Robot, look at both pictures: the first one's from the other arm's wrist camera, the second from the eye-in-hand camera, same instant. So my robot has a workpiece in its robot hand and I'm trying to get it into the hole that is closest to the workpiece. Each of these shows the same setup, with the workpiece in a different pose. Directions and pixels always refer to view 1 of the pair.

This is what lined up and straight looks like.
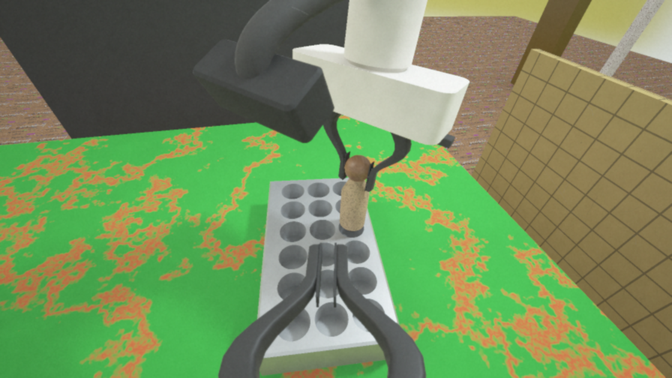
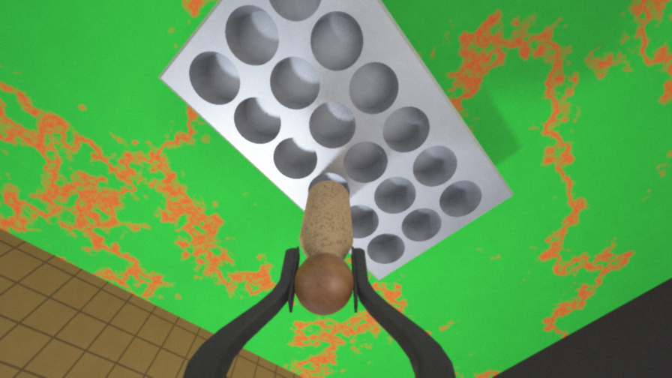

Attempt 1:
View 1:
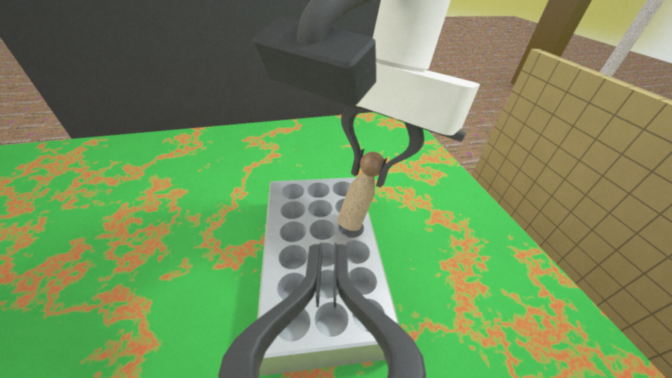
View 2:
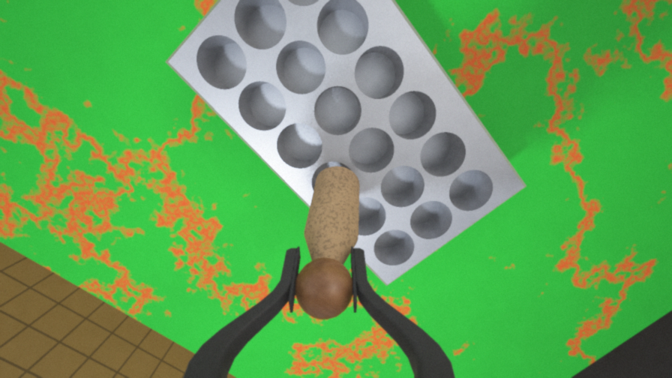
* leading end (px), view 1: (349, 222)
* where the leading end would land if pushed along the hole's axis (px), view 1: (348, 227)

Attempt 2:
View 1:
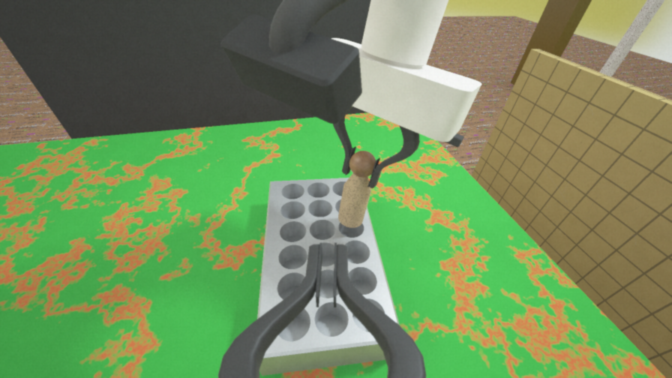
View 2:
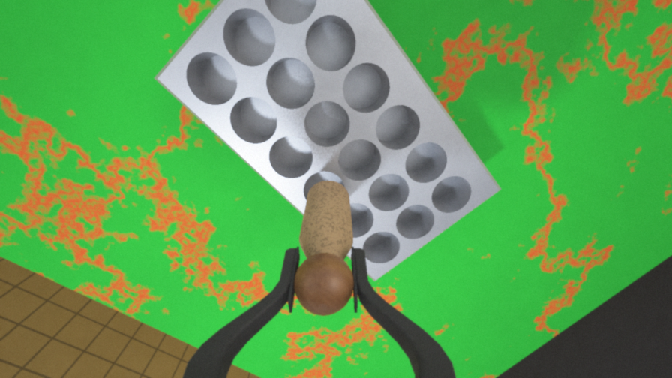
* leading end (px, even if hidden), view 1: (350, 218)
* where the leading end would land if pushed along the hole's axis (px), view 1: (349, 226)
